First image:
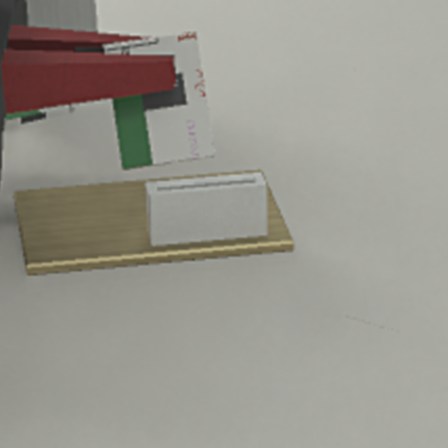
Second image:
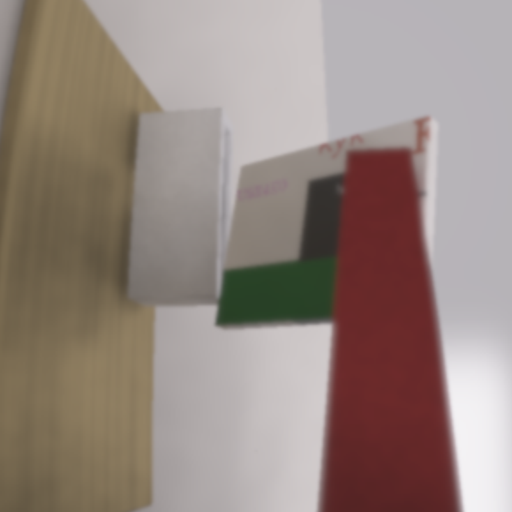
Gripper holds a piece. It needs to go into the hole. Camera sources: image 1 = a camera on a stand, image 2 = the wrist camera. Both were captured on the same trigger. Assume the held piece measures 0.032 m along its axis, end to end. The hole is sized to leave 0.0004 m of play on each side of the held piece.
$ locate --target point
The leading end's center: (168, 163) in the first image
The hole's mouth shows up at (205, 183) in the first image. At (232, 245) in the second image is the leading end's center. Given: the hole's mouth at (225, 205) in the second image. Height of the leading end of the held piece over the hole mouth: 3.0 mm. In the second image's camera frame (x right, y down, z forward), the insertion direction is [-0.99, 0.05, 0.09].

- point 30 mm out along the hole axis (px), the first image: (200, 68)
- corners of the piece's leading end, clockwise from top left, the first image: (122, 169), (214, 155), (215, 157), (123, 171)
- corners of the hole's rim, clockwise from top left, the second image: (225, 128), (229, 135), (226, 286), (221, 282)
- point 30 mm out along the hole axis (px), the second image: (419, 197)
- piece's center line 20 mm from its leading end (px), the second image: (345, 225)
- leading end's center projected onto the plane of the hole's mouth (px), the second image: (211, 246)
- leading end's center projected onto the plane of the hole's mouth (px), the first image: (169, 174)
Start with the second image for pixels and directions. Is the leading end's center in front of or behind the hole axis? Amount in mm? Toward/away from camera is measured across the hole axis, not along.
in front, 9.9 mm
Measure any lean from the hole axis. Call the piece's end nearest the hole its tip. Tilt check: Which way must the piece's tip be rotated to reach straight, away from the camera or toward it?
The tip must be rotated 33° toward the camera.
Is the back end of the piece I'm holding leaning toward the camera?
Yes.
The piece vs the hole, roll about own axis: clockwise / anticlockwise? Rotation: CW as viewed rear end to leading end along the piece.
clockwise
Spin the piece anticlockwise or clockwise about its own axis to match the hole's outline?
anticlockwise
